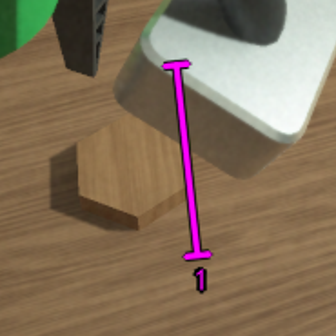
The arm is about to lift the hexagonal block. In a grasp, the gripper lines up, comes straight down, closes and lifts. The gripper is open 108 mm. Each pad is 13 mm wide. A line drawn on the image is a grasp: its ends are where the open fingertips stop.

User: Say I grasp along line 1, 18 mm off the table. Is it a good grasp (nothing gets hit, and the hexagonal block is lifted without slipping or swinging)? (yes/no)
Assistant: no
